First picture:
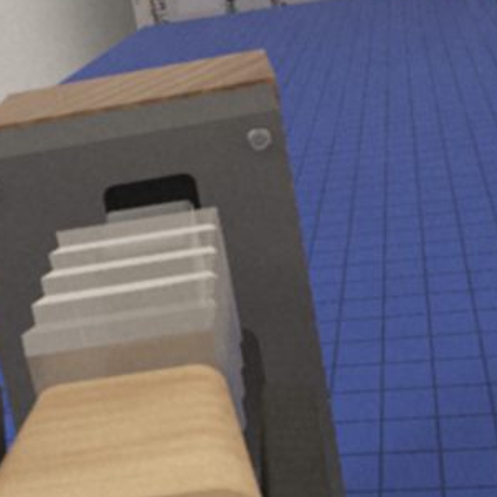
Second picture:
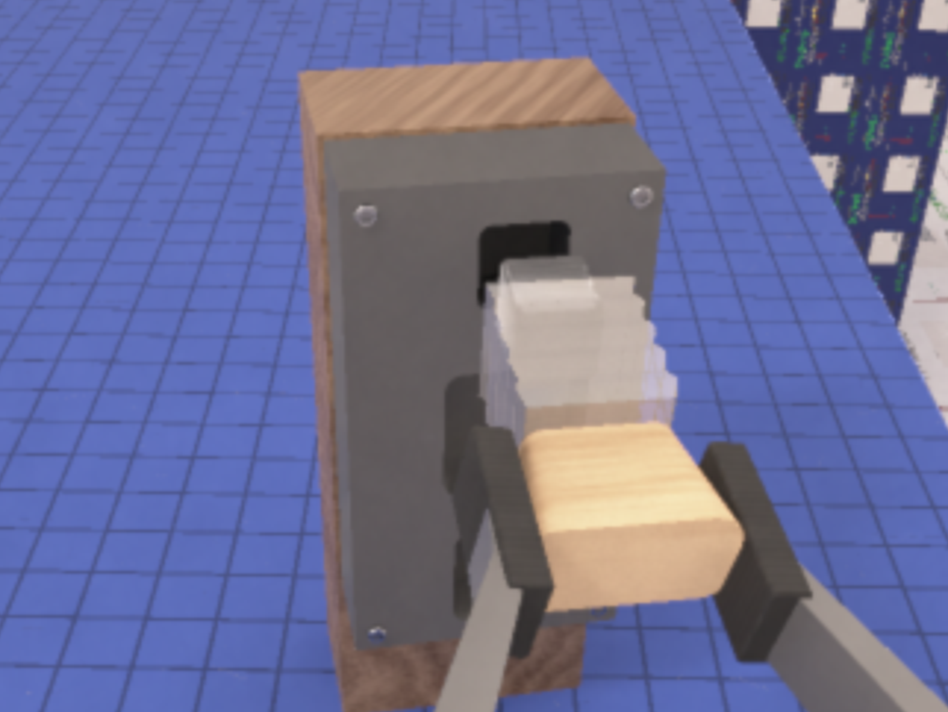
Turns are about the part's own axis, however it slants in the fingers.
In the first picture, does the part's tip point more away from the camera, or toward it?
away

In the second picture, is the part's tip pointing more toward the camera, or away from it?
away

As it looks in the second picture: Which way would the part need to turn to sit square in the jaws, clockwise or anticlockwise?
clockwise

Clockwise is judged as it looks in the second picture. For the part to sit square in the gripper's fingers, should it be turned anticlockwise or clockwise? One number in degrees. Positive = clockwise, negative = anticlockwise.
10
